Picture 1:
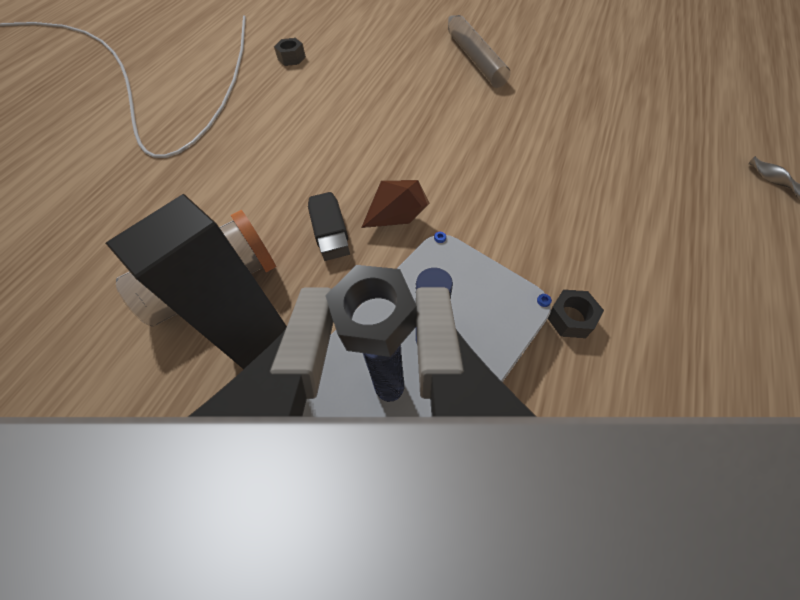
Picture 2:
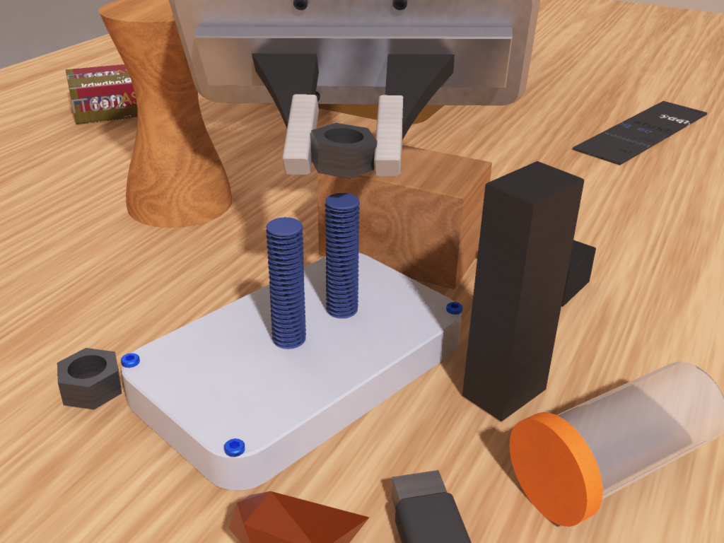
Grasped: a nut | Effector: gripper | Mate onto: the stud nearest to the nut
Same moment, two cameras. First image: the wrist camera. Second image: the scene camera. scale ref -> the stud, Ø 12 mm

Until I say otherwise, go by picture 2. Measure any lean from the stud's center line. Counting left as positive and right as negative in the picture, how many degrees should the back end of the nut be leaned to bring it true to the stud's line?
3°
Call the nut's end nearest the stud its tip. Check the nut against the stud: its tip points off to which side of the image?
Left
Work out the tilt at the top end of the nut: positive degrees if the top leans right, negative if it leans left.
+3°
